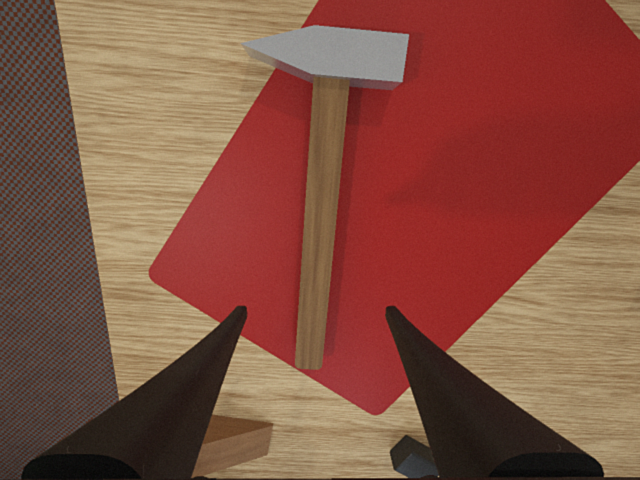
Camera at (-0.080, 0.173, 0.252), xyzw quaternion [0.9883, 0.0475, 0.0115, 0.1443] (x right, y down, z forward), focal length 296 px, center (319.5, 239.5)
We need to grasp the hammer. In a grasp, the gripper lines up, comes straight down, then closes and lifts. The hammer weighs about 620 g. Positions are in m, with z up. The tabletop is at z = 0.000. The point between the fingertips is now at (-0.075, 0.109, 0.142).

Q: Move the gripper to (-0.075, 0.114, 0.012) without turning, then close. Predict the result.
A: It swings in the fingers, since they grip too far from its center of mass.

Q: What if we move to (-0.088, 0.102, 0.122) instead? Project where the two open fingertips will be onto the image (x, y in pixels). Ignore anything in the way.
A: (228, 300) and (346, 300)

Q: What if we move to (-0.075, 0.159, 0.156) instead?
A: (241, 196) and (419, 197)
